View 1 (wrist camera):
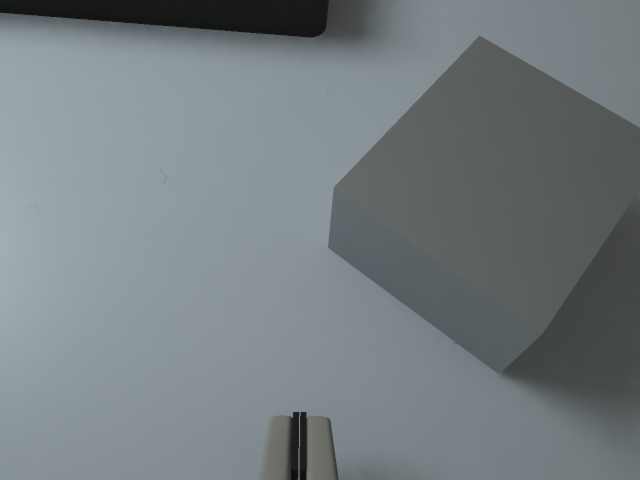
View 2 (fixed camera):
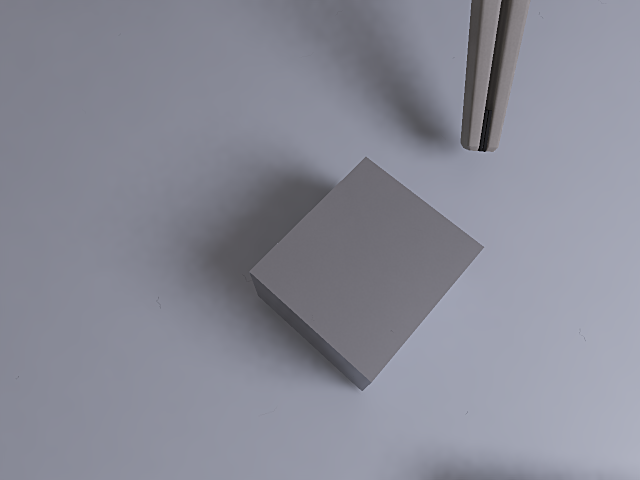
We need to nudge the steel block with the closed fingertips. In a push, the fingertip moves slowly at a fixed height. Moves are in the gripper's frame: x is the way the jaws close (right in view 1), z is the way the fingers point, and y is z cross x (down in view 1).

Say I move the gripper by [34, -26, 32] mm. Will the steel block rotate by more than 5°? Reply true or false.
false

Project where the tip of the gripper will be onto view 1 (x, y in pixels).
[446, 253]

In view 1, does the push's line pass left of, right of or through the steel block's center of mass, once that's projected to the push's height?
Through it

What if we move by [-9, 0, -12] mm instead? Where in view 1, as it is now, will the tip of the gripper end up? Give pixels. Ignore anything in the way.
[251, 479]
